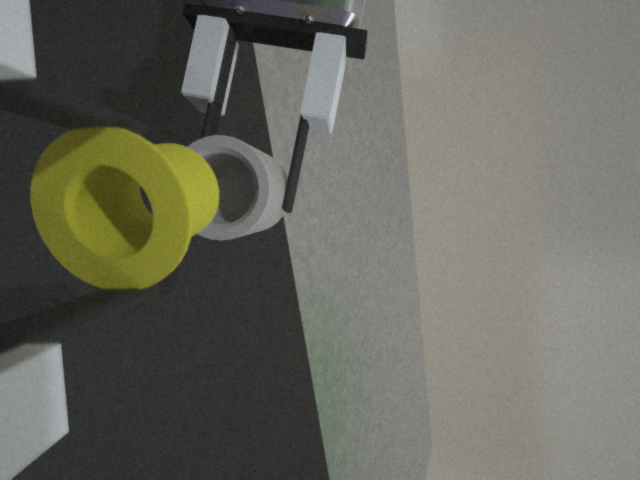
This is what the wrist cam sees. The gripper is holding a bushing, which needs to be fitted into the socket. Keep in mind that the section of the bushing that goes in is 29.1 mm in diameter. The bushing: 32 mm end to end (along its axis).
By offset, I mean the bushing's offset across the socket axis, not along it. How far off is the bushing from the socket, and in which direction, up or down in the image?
2.5 mm down
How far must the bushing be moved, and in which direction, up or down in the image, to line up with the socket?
2.5 mm up
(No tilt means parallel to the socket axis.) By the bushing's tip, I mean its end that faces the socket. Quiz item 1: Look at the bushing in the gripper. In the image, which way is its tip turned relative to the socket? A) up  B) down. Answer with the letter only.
A
